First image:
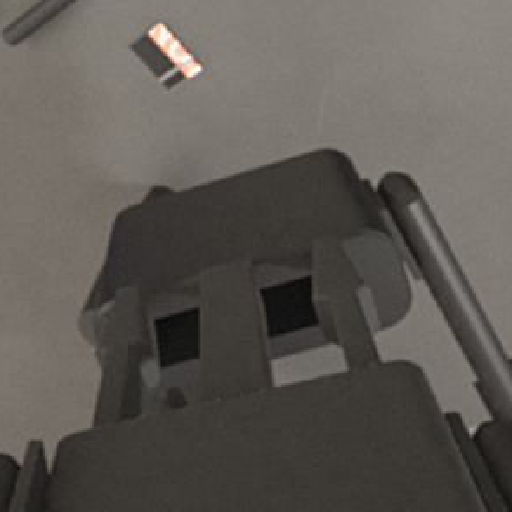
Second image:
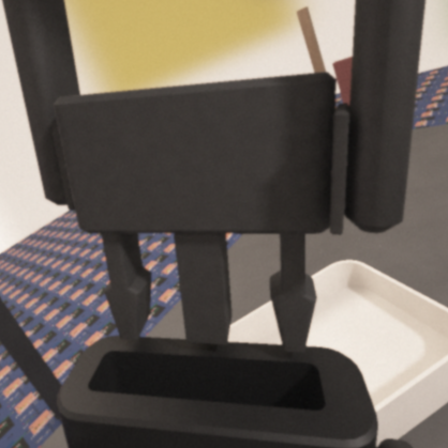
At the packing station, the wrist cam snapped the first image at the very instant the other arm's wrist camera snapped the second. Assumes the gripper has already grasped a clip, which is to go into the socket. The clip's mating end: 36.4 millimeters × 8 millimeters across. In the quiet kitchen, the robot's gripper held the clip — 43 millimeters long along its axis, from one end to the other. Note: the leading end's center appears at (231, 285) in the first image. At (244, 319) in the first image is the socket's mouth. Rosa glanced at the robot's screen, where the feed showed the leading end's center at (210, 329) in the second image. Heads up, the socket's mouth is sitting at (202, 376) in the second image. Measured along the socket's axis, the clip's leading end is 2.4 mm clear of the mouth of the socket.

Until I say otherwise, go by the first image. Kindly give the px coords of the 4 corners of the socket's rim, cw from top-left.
(119, 329), (355, 261), (370, 310), (138, 374)
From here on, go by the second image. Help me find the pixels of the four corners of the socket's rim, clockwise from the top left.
(106, 350), (317, 363), (327, 411), (84, 390)
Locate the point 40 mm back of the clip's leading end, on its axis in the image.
(189, 108)
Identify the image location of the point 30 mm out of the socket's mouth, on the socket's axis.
(186, 205)
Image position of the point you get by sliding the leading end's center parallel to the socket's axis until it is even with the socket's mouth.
(211, 340)
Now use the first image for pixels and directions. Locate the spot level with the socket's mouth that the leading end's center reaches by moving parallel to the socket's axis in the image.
(230, 273)
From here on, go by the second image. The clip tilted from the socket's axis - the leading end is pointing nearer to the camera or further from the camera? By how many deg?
Nearer, 0.2°
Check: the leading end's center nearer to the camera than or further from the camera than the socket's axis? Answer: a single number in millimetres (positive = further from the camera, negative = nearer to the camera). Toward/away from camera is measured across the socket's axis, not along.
8.1
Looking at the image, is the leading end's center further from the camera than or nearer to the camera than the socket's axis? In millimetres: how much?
Further, 8.1 mm
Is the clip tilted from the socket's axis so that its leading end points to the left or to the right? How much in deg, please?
Right, 0.7°
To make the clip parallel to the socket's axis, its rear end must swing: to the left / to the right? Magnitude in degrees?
Right, 0.7°
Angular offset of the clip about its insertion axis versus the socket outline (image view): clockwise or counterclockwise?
clockwise
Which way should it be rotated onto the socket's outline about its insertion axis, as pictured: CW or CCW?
CCW
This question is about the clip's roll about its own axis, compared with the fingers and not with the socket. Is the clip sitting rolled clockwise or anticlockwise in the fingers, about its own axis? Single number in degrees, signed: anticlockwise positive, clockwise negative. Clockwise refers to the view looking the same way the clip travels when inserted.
11.4
